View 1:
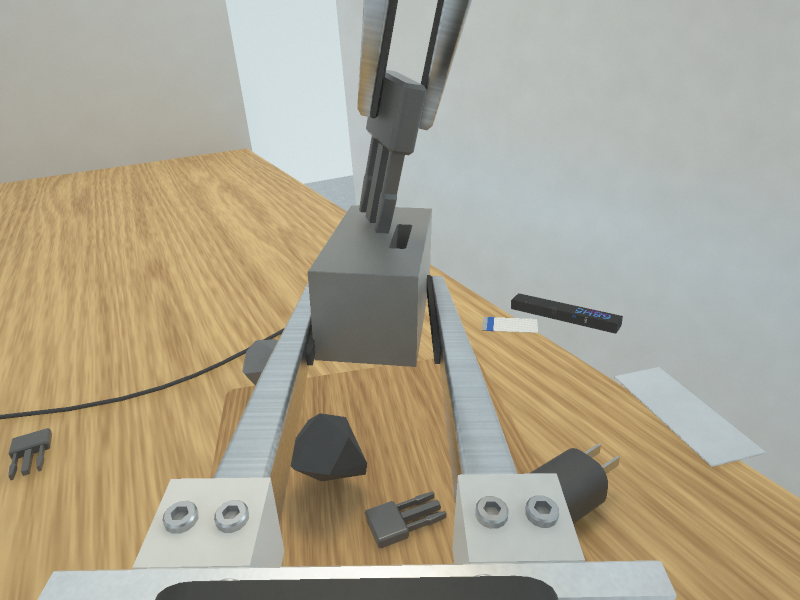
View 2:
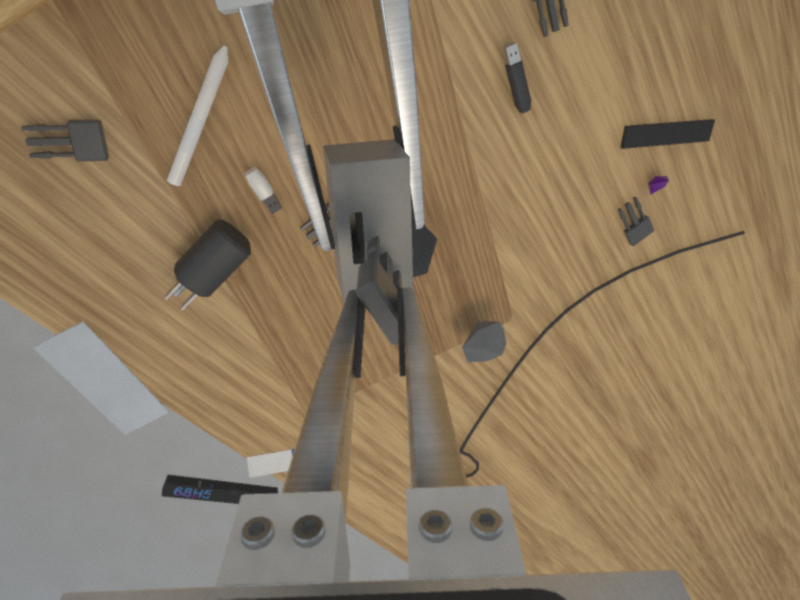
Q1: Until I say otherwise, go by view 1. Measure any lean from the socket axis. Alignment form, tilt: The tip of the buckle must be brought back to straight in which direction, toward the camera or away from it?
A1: The tip must be brought back 1.7° toward the camera.
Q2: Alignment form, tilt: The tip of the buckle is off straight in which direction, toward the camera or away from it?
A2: The tip is off straight by 1.7° away from the camera.
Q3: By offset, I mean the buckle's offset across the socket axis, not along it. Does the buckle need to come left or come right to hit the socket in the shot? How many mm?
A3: Right, 8 mm
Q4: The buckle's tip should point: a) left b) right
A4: b
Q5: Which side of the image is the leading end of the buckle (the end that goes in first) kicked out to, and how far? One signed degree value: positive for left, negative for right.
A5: 11.0°
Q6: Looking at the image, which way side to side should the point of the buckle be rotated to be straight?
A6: Right
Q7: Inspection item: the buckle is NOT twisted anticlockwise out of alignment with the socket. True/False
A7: False
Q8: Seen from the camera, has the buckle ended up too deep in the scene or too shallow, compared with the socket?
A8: Too deep
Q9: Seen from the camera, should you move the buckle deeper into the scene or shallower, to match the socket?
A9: Shallower
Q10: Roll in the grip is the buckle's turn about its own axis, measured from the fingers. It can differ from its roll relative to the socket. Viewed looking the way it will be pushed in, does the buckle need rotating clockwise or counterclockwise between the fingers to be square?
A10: clockwise
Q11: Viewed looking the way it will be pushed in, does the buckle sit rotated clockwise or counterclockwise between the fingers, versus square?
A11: counterclockwise
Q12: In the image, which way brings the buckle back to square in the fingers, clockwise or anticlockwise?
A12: clockwise
